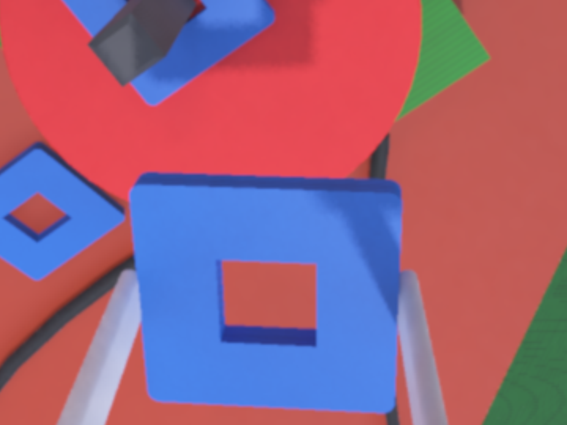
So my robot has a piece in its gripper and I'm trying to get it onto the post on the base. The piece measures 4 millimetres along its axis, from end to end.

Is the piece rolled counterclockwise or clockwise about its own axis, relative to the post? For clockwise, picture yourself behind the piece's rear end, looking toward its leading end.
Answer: Clockwise
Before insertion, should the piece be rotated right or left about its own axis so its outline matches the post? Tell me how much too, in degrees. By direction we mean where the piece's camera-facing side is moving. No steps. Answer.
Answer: Left, 35.3°
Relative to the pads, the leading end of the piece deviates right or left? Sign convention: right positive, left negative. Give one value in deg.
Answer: 4.1
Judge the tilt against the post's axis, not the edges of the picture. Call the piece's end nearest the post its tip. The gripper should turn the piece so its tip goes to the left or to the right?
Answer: So the tip goes to the left.
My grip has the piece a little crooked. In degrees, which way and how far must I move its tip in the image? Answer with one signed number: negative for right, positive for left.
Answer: 3.7°
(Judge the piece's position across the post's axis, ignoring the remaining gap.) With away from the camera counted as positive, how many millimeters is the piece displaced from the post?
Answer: 16.8 mm
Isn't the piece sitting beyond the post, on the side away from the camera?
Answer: Yes
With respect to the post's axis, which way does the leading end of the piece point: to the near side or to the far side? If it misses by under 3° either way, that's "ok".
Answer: Near side
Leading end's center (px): [270, 287]
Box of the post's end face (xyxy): [94, 23, 154, 80]
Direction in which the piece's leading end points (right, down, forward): [0.07, -0.35, 0.93]
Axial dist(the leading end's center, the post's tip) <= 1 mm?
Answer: No
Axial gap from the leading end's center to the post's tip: 36.8 mm
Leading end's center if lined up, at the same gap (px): [72, 121]
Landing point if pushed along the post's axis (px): [277, 185]
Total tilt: 6.4°
